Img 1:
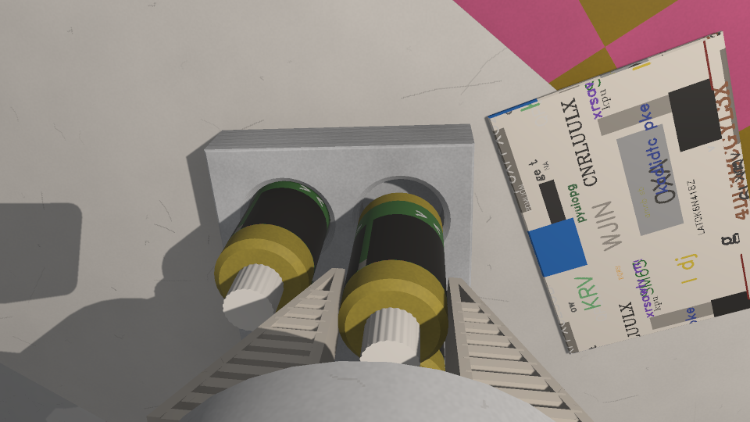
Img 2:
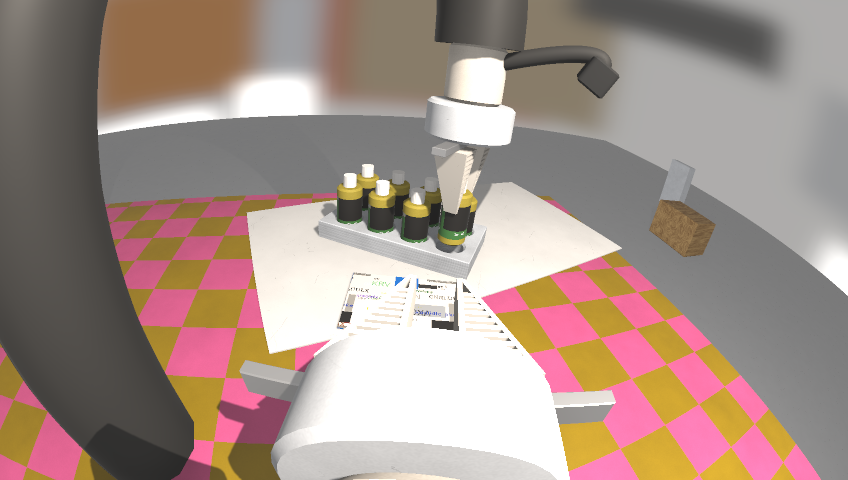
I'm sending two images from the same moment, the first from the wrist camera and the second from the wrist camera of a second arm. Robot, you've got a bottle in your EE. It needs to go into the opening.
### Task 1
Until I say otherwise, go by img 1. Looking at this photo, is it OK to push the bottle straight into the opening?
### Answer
Yes. It's lined up and straight, so guide it straight in.
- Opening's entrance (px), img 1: (401, 220)
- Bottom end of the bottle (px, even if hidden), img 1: (400, 228)
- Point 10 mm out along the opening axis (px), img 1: (400, 235)
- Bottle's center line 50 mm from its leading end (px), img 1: (392, 325)
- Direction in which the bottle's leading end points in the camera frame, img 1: [0.07, -0.45, 0.89]
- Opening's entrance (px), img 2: (449, 244)
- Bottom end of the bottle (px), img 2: (450, 239)
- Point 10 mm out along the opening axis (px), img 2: (451, 235)
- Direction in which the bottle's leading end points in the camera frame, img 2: [-0.10, 0.87, 0.49]
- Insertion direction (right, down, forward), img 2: [-0.10, 0.87, 0.49]
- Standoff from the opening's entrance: 5.6 mm
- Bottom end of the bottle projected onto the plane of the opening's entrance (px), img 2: (450, 244)
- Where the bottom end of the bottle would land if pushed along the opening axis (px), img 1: (400, 220)
